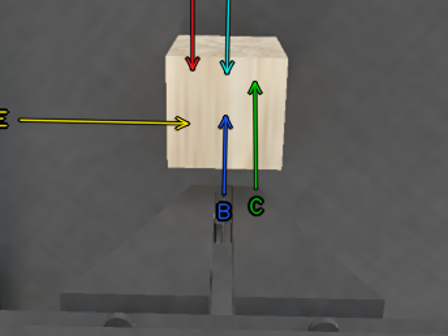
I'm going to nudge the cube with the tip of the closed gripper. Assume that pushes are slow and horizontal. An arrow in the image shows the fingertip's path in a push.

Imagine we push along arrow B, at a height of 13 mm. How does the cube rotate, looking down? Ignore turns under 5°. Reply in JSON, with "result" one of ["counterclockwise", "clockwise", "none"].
{"result": "none"}

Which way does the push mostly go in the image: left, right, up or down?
up

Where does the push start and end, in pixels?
From [224, 194] to [225, 116]
